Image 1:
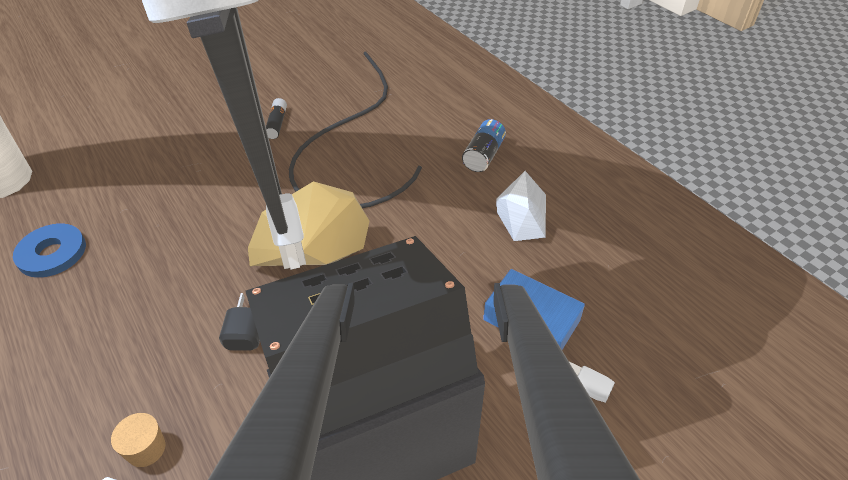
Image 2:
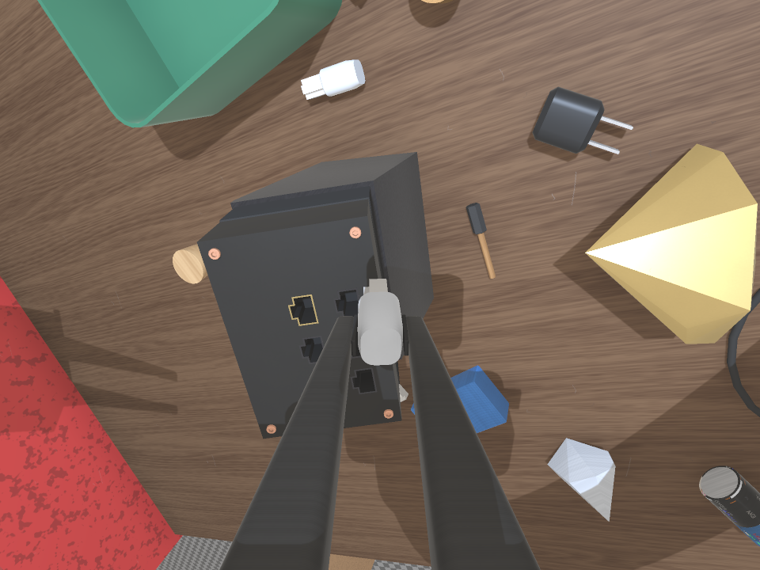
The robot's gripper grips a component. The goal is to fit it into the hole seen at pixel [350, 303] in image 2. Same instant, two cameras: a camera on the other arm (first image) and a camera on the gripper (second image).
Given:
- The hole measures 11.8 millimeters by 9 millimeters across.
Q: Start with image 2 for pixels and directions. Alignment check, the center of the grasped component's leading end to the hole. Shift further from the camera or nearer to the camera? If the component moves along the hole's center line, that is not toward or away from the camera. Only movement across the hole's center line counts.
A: Further

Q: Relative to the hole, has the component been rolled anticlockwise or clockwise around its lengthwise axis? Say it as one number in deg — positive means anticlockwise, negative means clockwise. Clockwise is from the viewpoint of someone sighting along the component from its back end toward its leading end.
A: -9

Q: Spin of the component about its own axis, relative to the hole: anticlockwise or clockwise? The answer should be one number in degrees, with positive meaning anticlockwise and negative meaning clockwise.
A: -9

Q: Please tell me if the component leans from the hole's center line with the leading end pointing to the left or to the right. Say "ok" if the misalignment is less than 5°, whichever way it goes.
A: ok

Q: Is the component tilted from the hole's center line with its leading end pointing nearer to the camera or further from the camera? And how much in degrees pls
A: 2° nearer

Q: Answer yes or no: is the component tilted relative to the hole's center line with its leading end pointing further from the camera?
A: No

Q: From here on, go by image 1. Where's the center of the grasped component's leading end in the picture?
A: (295, 264)

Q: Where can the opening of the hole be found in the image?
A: (314, 280)

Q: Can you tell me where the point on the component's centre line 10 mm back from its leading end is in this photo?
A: (291, 247)

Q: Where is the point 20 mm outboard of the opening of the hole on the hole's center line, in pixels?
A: (305, 247)

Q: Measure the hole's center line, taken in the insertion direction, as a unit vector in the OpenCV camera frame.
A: [0.15, 0.87, 0.46]

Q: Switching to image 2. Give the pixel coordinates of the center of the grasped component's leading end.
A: (377, 292)

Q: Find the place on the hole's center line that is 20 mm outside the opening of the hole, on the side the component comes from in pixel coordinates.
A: (347, 328)

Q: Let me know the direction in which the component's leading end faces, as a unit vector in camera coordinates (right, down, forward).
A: [-0.03, -0.43, 0.90]

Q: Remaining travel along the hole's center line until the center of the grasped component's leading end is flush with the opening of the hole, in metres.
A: 0.0063 m

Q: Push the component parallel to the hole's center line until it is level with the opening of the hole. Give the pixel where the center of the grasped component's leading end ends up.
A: (377, 285)

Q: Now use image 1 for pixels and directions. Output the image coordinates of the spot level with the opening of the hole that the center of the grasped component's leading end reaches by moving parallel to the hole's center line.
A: (297, 274)

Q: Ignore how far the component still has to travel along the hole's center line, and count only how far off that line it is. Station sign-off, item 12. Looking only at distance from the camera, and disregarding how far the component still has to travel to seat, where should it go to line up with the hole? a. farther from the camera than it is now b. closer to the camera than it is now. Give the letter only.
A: b
